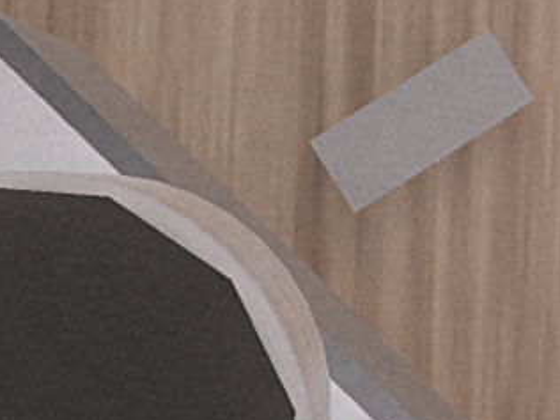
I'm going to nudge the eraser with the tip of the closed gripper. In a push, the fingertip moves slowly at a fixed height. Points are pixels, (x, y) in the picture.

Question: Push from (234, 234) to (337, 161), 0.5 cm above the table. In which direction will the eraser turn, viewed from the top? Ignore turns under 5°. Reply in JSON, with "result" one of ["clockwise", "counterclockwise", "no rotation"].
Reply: {"result": "no rotation"}
